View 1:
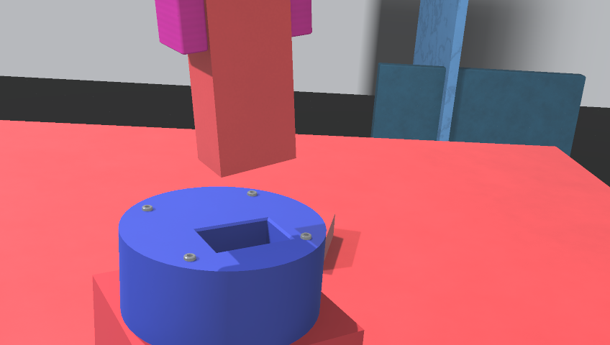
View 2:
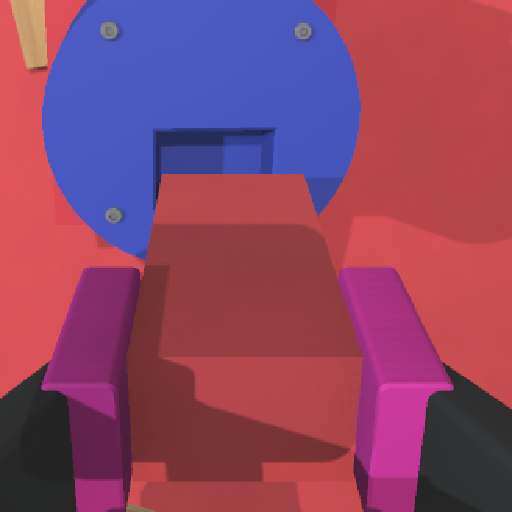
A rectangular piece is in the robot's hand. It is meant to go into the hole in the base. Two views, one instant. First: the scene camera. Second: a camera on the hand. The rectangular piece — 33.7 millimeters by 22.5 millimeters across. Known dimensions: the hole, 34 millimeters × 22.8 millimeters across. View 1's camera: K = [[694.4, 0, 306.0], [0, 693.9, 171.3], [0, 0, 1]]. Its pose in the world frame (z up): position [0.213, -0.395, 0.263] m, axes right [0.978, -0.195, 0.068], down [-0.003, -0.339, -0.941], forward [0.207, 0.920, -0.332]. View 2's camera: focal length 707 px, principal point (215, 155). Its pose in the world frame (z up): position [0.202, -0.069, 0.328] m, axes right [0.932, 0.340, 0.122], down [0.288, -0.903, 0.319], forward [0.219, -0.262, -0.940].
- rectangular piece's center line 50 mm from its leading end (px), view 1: (238, 37)
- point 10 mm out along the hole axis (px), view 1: (244, 212)
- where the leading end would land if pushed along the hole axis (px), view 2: (215, 169)
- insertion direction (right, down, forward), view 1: [-0.07, 0.94, 0.33]
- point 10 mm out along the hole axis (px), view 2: (220, 181)
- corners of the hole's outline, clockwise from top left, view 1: (196, 229), (267, 218), (291, 238), (217, 251)
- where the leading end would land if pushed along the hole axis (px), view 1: (243, 234)
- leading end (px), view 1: (247, 158)
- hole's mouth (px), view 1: (243, 233)
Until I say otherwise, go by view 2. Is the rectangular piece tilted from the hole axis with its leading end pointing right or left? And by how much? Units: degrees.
right, 7°
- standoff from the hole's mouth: 33.9 mm
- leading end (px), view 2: (232, 217)
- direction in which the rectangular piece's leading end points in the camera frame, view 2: [0.00, -0.34, 0.94]
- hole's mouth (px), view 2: (215, 169)
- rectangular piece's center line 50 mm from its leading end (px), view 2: (238, 335)
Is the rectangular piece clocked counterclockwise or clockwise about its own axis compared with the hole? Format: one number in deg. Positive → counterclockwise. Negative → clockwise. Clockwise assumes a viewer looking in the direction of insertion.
+1
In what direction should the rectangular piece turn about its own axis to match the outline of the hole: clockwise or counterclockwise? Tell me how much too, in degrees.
clockwise, 1°
